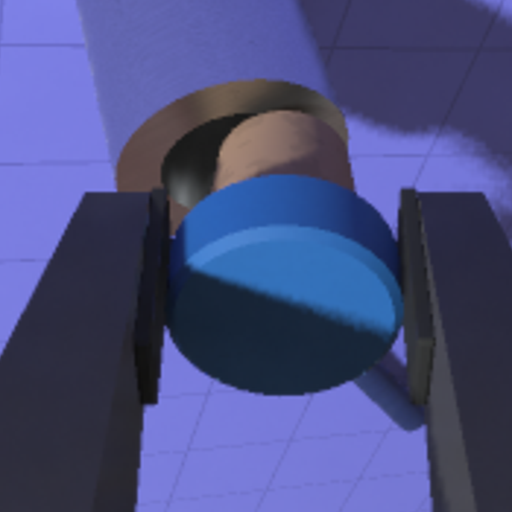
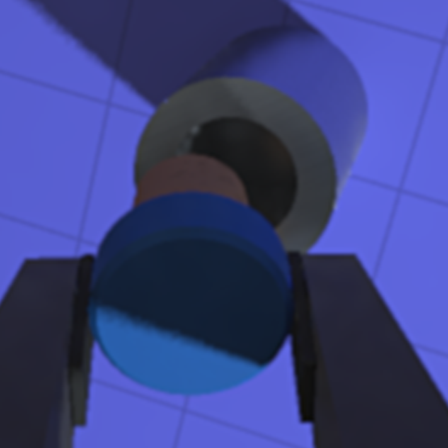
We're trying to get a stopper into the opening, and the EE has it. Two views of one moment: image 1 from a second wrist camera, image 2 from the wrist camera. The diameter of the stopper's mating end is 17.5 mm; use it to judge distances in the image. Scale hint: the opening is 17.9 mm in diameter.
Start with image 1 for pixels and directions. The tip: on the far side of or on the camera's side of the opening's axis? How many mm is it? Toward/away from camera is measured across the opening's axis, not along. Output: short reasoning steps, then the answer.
Image 1: tip at [284, 164], opening at [233, 164]
Image 2: tip at [190, 204], opening at [233, 179]
Let g be the gap along the axis, d the offset away from image 1's camera, and s the offset to the right in image 1
s ≈ 5.7 mm
In image 1 it looks 1.6 mm out along the axis: 0.78 g + 0.63 d - 0.02 s = 1.6
In image 2 it looks 6.2 mm out along the axis: 0.35 g - 0.68 d + 0.65 s = 6.2
Solving: g = 3.6 mm, d = -1.8 mm
Answer: 1.8 mm to the camera's side
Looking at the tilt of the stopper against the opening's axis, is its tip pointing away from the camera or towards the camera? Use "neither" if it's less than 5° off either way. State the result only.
Away
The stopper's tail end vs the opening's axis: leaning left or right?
Left
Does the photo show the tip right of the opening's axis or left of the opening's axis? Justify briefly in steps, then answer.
Tip at [284, 164], opening at [233, 164]
Gap along the axis ≈ 3.7 mm
Pushed straight in, it lands at [276, 141]
Its miss has a component of 47.7 px right
Scale that way ≈ 8.34 px/mm
Offset = 47.7 / 8.34 = 5.7 mm
Answer: Right
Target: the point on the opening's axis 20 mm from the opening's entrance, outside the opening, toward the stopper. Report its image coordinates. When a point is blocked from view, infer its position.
[272, 298]
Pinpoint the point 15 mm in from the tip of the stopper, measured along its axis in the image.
[284, 248]
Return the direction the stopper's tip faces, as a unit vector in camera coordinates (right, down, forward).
[0.00, -0.68, 0.74]
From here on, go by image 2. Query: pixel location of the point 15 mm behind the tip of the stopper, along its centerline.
[190, 265]
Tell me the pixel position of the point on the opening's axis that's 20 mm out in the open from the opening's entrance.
[200, 226]
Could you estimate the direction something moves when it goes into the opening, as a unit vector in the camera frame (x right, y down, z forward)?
[0.22, -0.27, 0.94]
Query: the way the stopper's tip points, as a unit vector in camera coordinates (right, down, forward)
[-0.02, -0.48, 0.88]
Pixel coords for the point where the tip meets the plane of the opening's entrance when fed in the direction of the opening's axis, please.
[196, 196]
